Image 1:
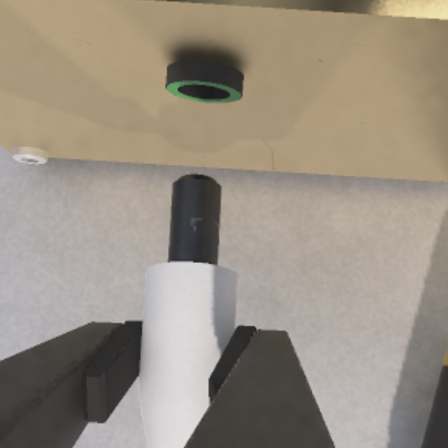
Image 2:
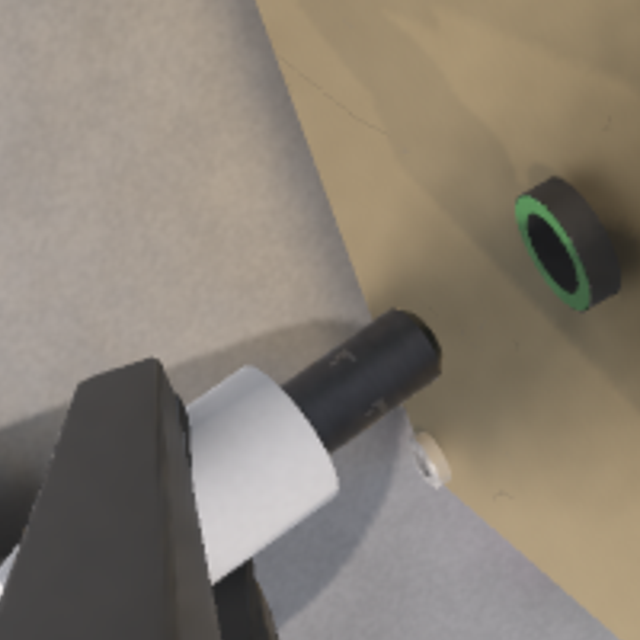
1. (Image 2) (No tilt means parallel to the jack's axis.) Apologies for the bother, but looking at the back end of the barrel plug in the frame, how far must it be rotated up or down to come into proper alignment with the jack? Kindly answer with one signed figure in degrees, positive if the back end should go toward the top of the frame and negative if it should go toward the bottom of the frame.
+5°

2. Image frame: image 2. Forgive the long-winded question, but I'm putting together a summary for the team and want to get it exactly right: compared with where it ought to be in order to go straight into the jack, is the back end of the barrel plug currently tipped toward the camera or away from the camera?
Toward
